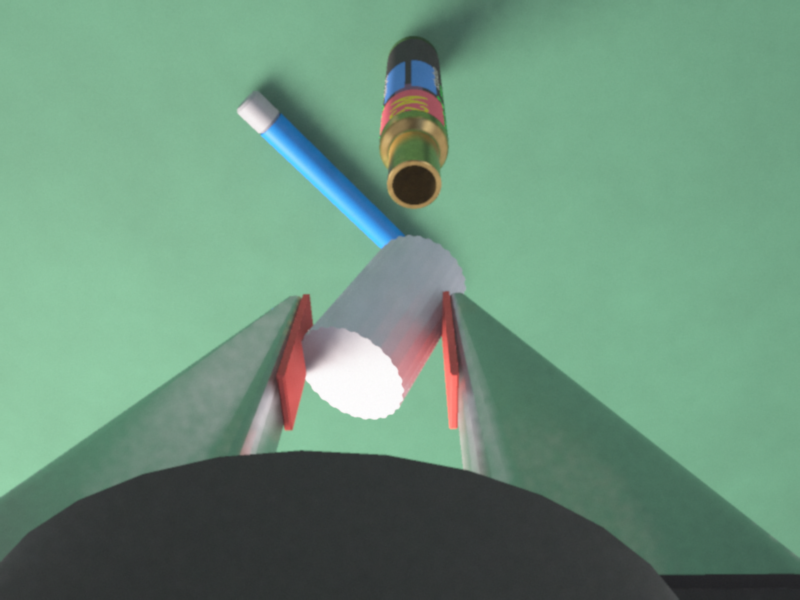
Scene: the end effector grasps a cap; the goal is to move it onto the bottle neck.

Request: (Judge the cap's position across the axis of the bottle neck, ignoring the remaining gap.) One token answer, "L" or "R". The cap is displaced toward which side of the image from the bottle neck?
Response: R
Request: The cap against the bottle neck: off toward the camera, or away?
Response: away
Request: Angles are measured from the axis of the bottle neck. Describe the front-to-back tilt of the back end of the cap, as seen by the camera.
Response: Leaning toward the camera
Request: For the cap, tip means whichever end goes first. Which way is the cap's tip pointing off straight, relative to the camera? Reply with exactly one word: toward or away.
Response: away
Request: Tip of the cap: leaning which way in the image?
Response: Right
